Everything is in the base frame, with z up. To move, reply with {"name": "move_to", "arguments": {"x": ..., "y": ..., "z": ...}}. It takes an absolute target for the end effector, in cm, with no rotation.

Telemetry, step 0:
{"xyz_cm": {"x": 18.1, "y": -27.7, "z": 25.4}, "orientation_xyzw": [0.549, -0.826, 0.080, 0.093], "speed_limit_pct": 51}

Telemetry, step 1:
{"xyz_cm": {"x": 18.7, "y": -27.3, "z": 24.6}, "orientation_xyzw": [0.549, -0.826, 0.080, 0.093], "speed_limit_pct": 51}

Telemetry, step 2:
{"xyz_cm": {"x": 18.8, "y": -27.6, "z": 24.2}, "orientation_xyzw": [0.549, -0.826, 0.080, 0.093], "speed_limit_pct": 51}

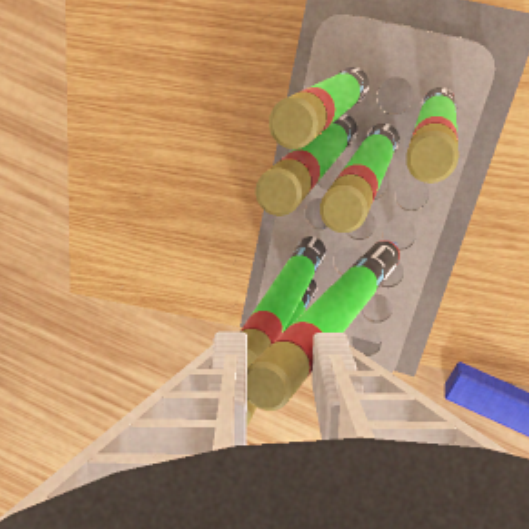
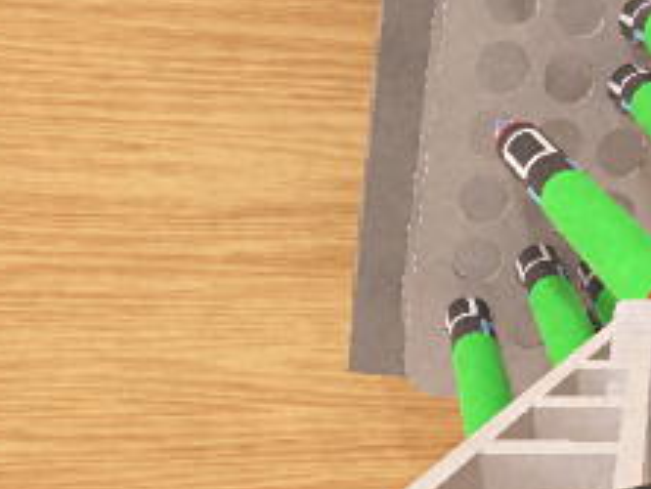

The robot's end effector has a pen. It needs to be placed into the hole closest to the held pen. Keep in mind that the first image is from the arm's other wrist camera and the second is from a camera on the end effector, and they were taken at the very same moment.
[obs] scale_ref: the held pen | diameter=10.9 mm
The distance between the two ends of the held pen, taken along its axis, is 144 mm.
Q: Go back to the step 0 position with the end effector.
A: {"name": "move_to", "arguments": {"x": 18.1, "y": -27.7, "z": 25.4}}
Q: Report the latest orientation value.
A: [0.549, -0.826, 0.080, 0.093]
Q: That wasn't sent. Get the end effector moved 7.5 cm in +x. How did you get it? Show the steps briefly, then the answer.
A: Now at {"x": 18.8, "y": -27.6, "z": 24.2}
Move by {"x": 7.5, "y": 0.0, "z": 0.0}
x: 18.8 + 7.5 = 26.3
y: -27.6 + 0.0 = -27.6
z: 24.2 + 0.0 = 24.2
Final answer: {"name": "move_to", "arguments": {"x": 26.3, "y": -27.6, "z": 24.2}}
